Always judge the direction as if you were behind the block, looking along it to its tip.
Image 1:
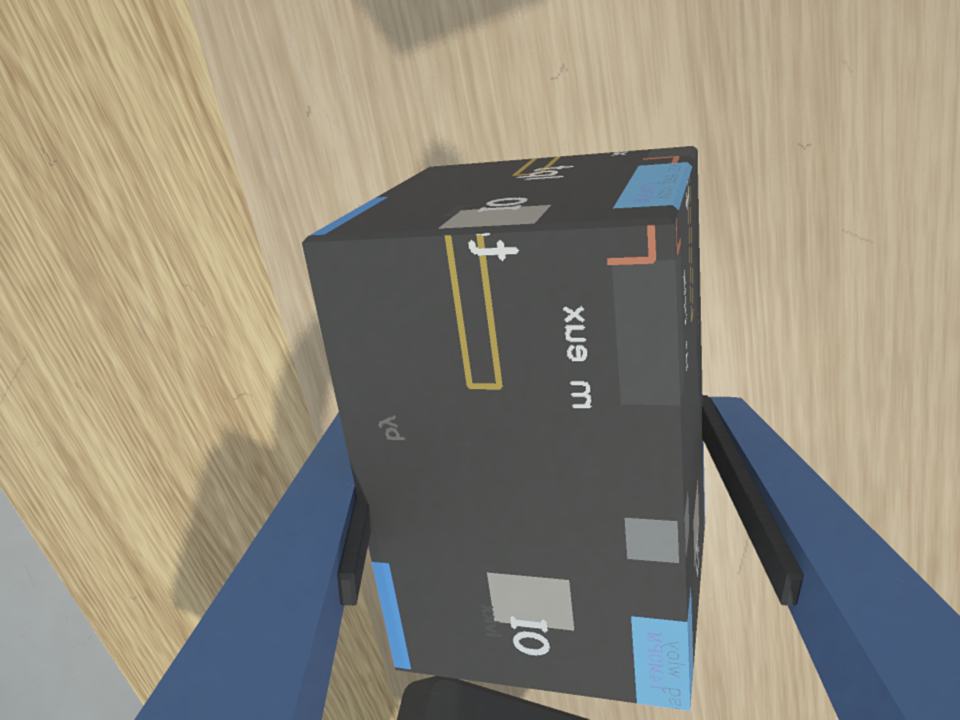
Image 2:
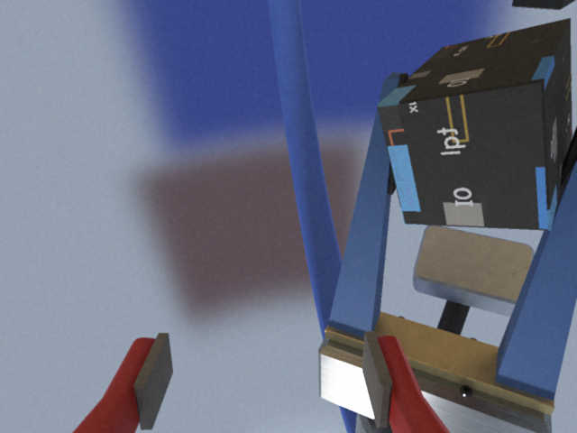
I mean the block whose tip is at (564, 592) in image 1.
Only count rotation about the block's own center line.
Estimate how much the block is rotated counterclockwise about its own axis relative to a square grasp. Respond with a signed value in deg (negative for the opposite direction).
-17
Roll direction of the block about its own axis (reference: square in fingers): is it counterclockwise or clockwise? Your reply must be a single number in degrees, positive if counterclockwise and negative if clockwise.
-17
